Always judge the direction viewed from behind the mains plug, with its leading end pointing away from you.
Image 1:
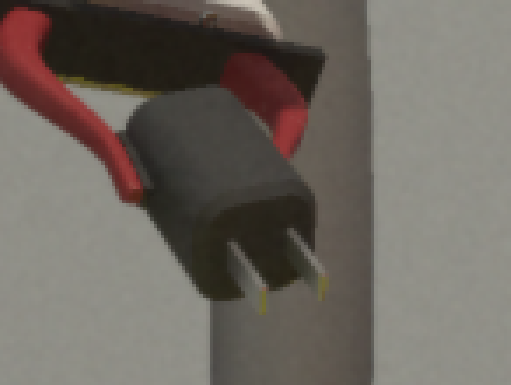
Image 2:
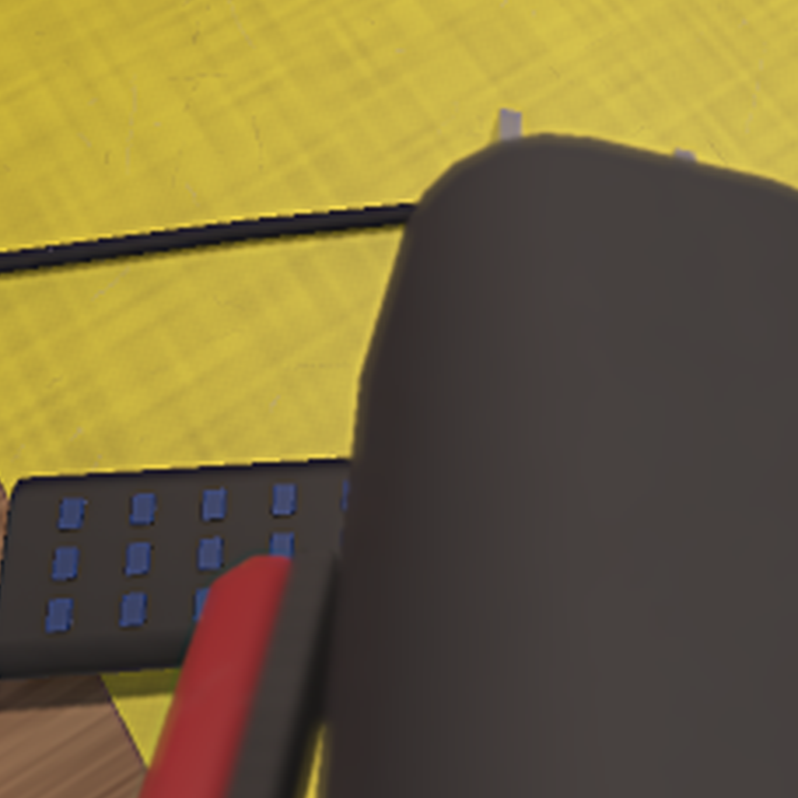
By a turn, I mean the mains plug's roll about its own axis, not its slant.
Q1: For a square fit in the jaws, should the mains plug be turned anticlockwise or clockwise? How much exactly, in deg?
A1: 18° anticlockwise
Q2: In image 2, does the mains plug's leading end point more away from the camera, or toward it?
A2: Away
